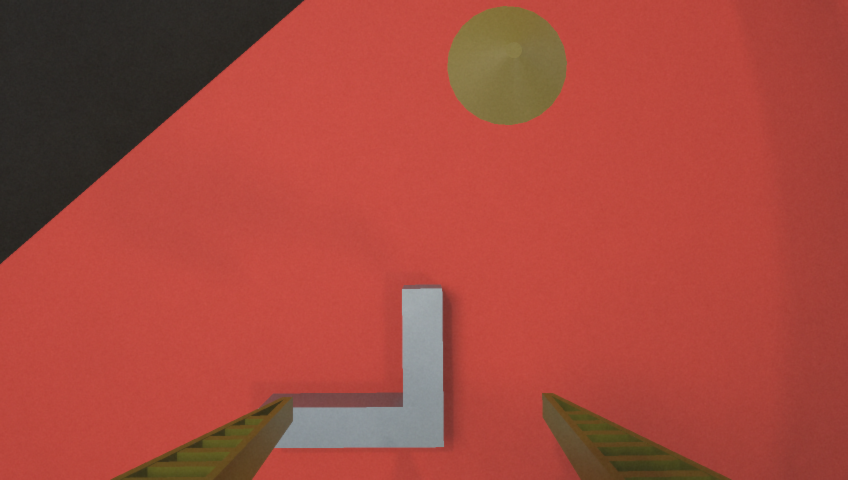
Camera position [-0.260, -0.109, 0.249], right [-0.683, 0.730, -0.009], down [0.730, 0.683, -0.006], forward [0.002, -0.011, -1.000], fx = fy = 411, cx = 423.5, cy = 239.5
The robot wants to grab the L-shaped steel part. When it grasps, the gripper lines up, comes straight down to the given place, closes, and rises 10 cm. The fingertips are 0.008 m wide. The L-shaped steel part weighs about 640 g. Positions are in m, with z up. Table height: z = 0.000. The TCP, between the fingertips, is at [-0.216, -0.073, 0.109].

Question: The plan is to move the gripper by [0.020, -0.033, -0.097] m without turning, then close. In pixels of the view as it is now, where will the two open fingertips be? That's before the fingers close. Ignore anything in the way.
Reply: [282, 326] and [429, 324]

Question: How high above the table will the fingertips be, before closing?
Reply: 0.012 m

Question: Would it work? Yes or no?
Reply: No
